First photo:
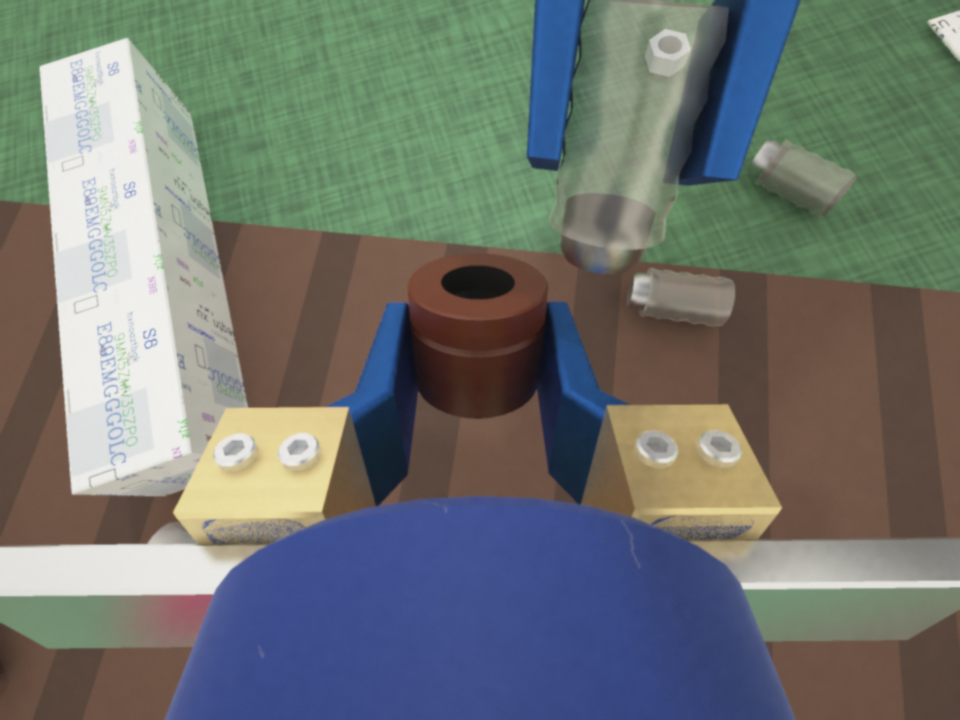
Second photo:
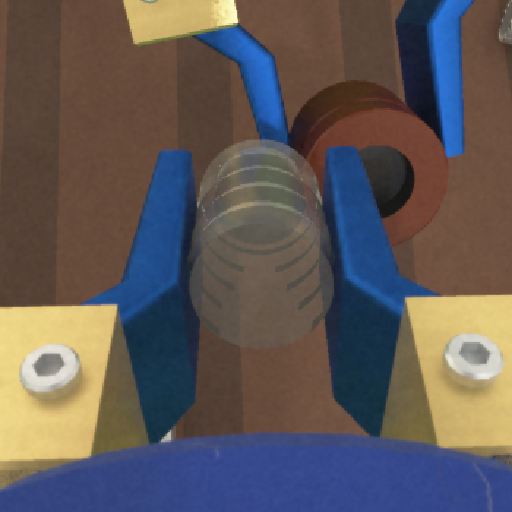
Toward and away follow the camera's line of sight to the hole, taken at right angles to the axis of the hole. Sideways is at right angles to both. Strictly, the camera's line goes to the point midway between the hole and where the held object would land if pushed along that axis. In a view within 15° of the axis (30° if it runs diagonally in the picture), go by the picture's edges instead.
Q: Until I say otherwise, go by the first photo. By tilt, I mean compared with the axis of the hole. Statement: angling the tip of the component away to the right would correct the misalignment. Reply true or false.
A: true
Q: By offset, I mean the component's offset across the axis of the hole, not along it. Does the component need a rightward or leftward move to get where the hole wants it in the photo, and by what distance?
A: Leftward, 20.6 mm
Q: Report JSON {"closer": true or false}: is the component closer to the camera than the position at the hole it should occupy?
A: {"closer": true}
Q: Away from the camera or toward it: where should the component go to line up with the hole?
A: Away from it
